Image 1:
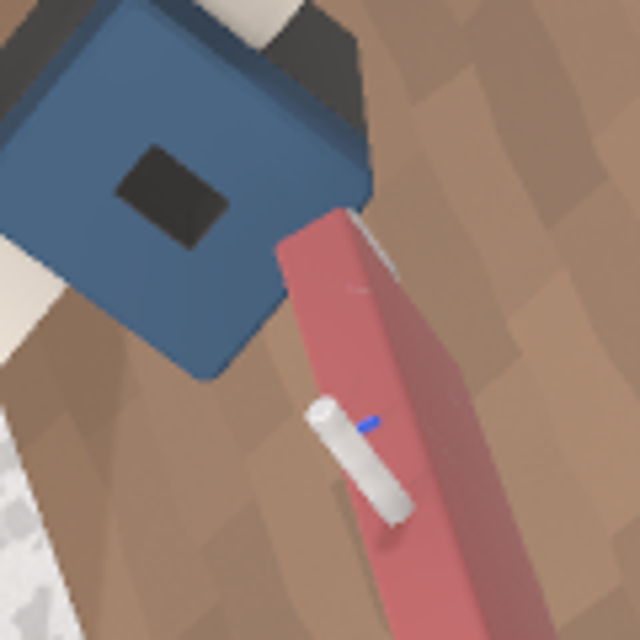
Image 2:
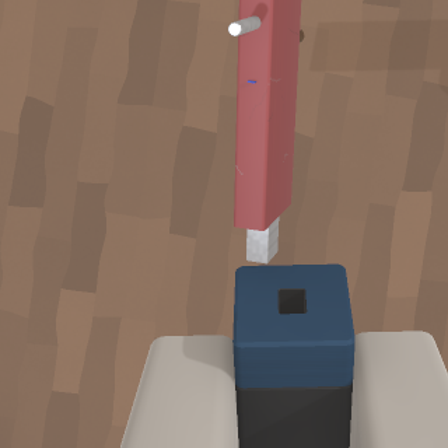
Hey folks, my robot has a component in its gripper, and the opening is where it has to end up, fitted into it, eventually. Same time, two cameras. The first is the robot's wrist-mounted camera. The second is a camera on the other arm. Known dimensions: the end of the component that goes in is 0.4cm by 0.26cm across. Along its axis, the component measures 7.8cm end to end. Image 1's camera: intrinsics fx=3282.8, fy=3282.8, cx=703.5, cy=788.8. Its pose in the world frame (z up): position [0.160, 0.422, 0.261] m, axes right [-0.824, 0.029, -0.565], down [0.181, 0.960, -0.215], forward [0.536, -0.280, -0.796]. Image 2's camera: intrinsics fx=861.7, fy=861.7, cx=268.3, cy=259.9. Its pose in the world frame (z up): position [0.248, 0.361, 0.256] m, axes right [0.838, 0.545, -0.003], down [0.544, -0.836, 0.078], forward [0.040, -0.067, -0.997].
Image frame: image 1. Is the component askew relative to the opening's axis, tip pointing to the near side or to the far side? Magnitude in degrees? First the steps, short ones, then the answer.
Tip at (349, 251)
20 mm back along its center line: (431, 495)
If it were straight, that would be at (363, 415)
The difference has a component of 86.0 px to the far side
At about 22.3 px/mm, that's 86.0 / 22.3 = 3.9 mm
Its rear end leans asin(3.9 / 20) = 11° that way, so its tip points to the near side
Answer: 11° to the near side
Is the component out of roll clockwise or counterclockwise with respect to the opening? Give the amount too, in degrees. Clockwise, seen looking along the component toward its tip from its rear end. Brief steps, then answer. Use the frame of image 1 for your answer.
Across its tip, its midline runs from (325, 266) to (373, 237)
Matched to the opening, that would run from (331, 271) to (368, 231)
So it's rolled about 18° clockwise
Answer: 18° clockwise
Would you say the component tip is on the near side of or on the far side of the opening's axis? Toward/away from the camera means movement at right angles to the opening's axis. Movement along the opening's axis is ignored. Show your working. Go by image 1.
Image 1: tip at (349, 251), opening at (172, 197)
Image 2: tip at (262, 256), opening at (292, 300)
Let g be the gap along the axis, d the offset away from image 1's camera, and s the offset to the right in image 1
s ≈ 8.1 mm
In image 1 it looks 1.8 mm out along the axis: 0.32 g + 0.94 d - 0.08 s = 1.8
In image 2 it looks 5.2 mm out along the axis: 0.78 g + 0.41 d + 0.47 s = 5.2
Solving: g = 0.5 mm, d = 2.4 mm
Answer: far side
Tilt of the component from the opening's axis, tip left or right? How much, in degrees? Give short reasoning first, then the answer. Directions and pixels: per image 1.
Tip at (349, 251)
20 mm back along its center line: (431, 495)
If it were straight, that would be at (363, 415)
The difference has a component of 69.1 px right
At about 24.16 px/mm, that's 69.1 / 24.16 = 2.9 mm
Its rear end leans asin(2.9 / 20) = 8° that way, so its tip points left
Answer: 8° left
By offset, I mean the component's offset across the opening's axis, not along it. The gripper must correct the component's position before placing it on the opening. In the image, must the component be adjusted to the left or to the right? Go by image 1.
To the left
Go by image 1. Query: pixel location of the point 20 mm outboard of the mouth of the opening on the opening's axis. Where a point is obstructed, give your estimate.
(163, 356)
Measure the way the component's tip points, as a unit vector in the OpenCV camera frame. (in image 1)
[-0.25, -0.63, 0.73]
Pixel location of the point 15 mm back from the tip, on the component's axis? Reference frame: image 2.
(266, 131)
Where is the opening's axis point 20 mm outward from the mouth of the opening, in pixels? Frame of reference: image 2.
(291, 140)
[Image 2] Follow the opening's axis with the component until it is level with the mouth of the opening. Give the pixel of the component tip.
(262, 260)
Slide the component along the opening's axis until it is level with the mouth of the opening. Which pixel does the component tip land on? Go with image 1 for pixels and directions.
(349, 247)
